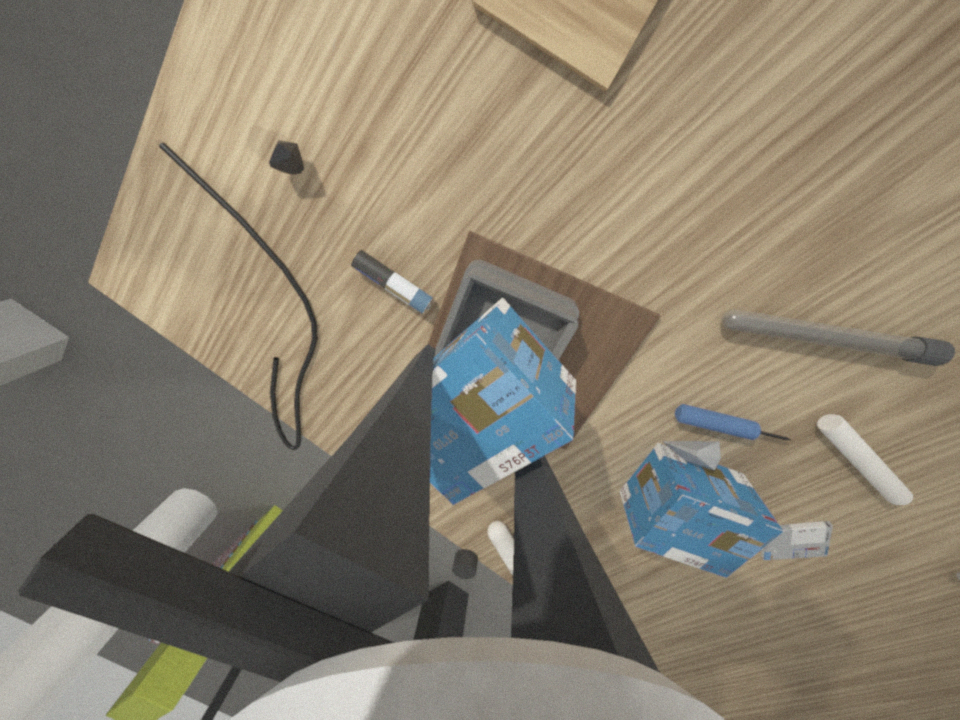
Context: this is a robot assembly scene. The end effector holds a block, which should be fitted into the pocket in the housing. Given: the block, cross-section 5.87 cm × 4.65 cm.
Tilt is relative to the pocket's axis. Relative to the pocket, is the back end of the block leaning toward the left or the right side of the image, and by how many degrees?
Toward the left side, 8 degrees
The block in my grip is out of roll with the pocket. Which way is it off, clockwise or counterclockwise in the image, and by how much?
Clockwise, by 24°.
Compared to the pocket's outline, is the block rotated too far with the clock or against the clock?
with
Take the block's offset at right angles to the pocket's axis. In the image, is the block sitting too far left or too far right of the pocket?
Left
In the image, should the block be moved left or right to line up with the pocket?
Right
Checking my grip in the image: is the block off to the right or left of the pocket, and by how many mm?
Left, 1.3 mm
